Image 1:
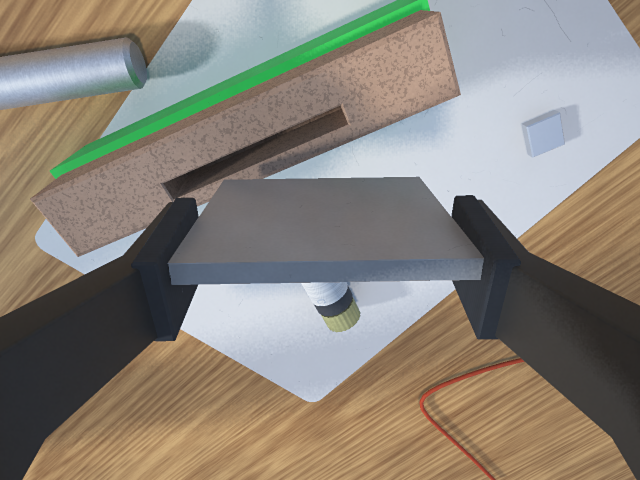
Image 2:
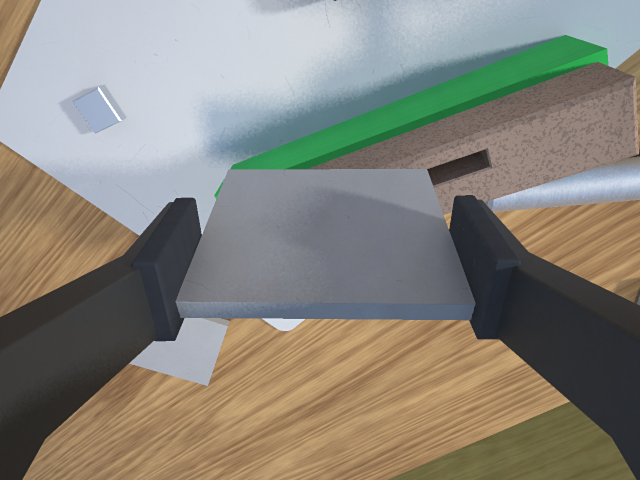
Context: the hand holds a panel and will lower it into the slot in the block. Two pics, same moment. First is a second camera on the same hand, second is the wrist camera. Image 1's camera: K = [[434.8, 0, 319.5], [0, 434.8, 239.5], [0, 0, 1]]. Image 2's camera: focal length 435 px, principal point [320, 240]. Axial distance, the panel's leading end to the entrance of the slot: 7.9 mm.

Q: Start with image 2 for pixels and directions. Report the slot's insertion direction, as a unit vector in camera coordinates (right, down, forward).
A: [0.07, -0.53, 0.84]
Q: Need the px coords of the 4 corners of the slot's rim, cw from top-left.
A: [302, 212], [486, 149], [490, 167], [309, 227]
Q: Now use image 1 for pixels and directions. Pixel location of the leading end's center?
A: [321, 185]
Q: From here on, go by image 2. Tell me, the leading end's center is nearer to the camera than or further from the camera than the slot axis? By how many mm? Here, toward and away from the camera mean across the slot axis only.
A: nearer, 10.8 mm
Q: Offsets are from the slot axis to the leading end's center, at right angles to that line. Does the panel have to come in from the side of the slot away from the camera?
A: No
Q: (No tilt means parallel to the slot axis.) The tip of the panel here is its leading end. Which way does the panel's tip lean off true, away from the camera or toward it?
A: Toward
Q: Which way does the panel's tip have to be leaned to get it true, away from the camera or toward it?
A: Away
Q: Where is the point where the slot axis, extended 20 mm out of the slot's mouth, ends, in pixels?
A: [396, 217]
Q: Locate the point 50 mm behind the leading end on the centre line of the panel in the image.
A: [325, 270]
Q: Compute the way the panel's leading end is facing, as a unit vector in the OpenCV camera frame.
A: [0.02, -0.61, 0.80]
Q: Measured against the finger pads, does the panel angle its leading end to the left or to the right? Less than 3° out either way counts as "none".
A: none
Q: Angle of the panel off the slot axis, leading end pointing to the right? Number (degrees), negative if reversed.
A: -2
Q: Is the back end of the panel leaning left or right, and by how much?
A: Right, 2°
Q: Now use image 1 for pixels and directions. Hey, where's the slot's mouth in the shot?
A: [253, 155]
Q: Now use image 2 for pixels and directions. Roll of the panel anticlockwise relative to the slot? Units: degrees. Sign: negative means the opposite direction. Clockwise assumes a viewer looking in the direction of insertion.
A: -22
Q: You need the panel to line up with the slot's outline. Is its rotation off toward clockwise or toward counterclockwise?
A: It's off toward clockwise.
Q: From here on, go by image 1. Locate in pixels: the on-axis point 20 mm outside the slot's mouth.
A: [248, 174]
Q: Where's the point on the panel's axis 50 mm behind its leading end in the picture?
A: [325, 244]
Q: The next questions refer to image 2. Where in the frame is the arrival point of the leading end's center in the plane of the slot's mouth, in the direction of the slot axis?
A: [328, 166]
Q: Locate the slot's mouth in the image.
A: [392, 191]
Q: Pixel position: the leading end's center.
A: [327, 175]
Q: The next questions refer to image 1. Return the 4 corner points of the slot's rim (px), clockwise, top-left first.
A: [162, 183], [341, 105], [348, 124], [173, 200]
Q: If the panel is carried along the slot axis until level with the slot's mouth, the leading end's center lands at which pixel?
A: [320, 177]
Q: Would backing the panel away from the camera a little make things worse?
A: Yes
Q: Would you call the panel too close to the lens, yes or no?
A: No
